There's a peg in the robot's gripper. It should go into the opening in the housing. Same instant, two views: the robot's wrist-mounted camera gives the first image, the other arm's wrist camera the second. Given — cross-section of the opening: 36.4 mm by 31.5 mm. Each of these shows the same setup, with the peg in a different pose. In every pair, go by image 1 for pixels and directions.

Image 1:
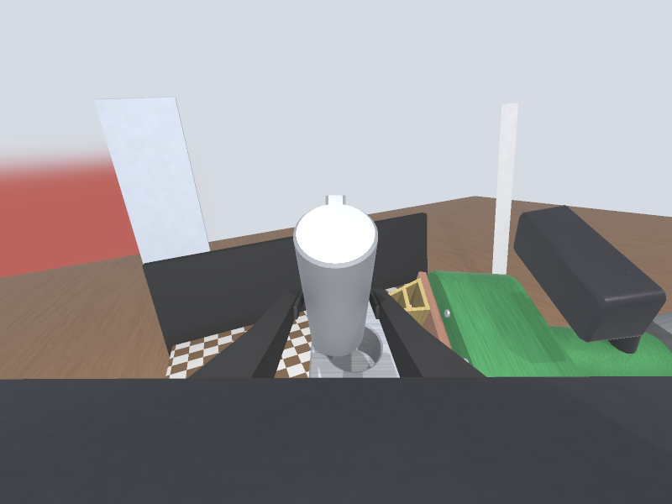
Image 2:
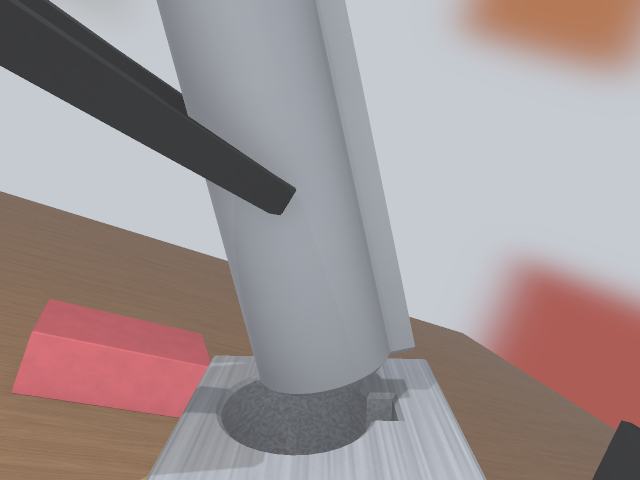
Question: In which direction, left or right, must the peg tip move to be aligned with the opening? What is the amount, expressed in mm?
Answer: 9.4 mm right
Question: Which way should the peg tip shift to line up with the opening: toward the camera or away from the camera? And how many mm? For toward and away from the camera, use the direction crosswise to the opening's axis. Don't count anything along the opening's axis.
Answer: 5.5 mm toward
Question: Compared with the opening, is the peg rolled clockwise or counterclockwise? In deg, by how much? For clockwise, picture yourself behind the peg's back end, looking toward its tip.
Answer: 0 degrees
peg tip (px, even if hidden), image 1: (337, 330)
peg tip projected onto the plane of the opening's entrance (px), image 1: (337, 336)

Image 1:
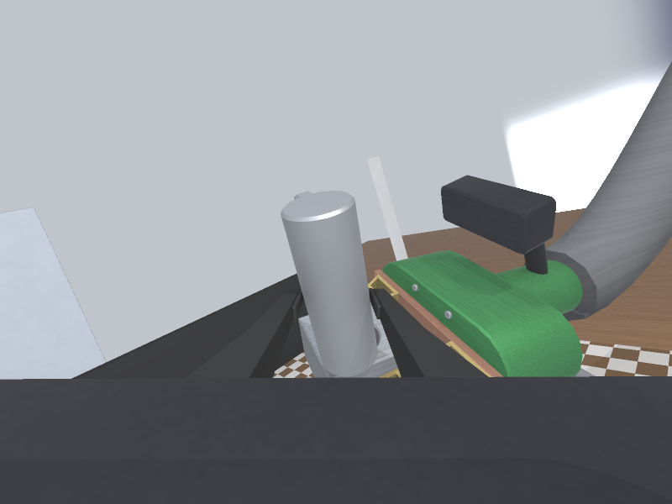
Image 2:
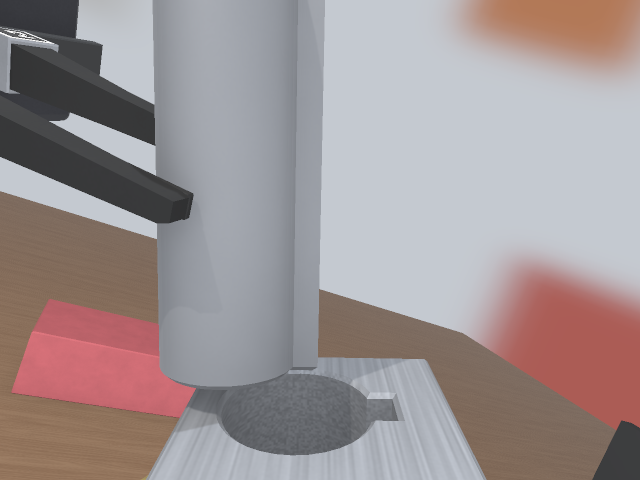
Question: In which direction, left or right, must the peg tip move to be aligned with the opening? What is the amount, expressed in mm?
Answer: 2.7 mm right
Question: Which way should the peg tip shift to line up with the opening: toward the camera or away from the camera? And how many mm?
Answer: 18.3 mm away
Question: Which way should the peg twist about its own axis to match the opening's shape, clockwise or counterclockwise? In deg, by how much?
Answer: 1 degree clockwise
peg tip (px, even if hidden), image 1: (349, 354)
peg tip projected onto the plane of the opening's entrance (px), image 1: (349, 360)

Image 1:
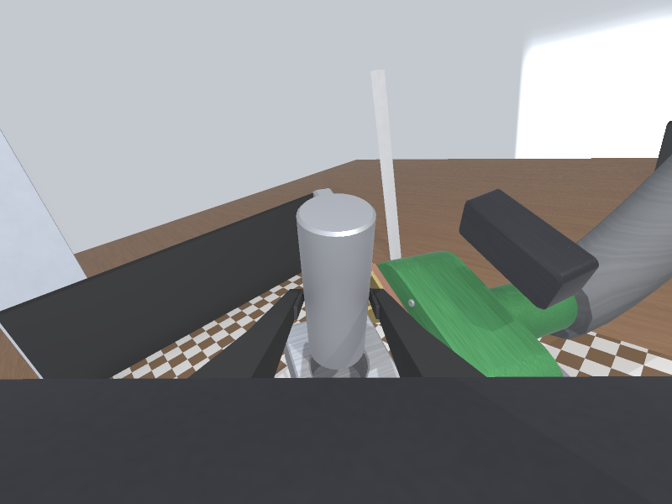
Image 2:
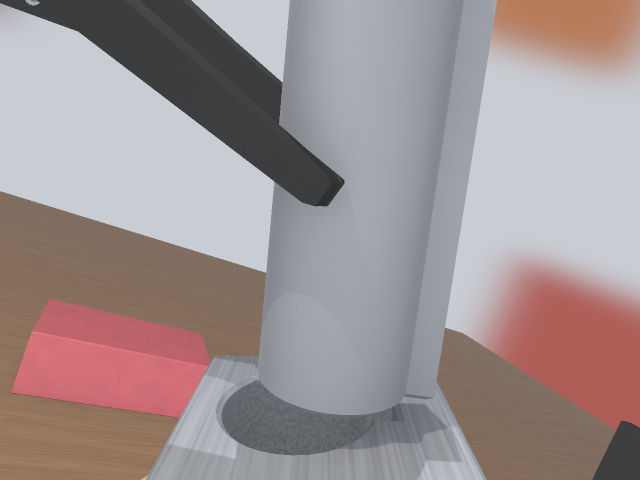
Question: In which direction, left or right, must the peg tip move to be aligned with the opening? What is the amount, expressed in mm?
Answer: 2.4 mm right
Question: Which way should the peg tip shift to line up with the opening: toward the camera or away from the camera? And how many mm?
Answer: 6.7 mm toward
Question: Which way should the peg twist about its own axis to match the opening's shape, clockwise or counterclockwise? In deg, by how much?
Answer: 4 degrees counterclockwise
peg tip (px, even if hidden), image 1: (336, 345)
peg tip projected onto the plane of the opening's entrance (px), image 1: (336, 351)

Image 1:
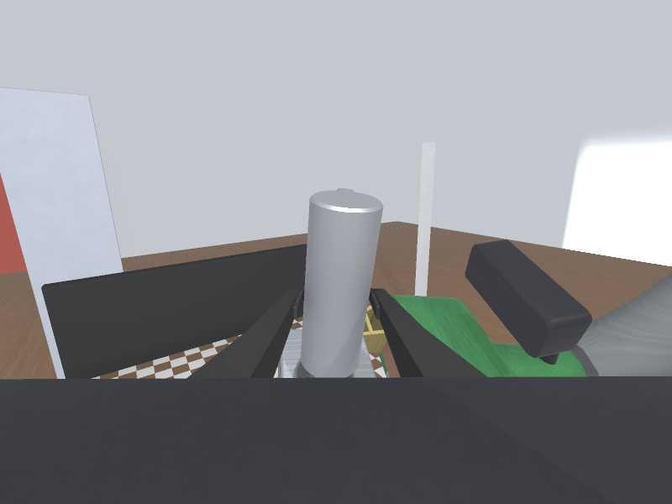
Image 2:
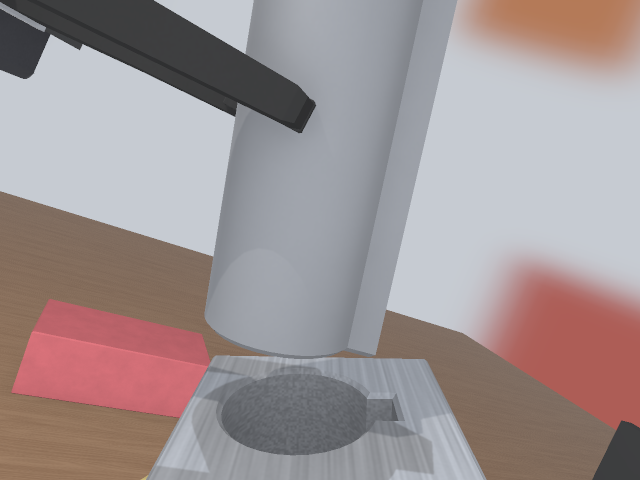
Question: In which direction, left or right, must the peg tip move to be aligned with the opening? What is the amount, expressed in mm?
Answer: 1.0 mm left
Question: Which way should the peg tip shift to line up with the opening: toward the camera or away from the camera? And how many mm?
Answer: 3.7 mm away
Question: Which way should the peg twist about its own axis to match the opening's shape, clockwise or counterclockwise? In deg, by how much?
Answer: 11 degrees counterclockwise
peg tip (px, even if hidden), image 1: (329, 358)
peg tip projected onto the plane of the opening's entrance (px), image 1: (325, 378)
